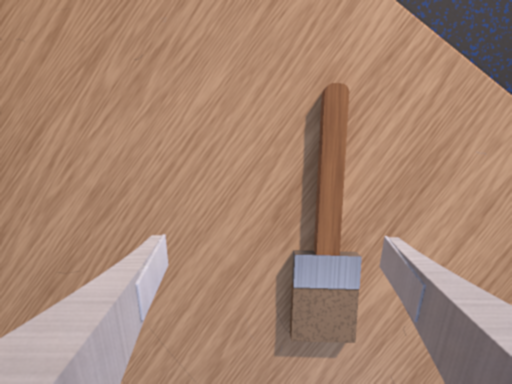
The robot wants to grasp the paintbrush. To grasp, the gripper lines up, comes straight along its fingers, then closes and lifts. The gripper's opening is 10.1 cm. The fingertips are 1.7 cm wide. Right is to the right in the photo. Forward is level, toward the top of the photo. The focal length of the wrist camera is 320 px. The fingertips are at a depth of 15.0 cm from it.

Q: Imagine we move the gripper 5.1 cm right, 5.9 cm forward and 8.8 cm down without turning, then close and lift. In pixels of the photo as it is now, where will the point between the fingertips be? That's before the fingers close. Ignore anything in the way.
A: [336, 136]

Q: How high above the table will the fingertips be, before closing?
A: 1.8 cm

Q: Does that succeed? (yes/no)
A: no
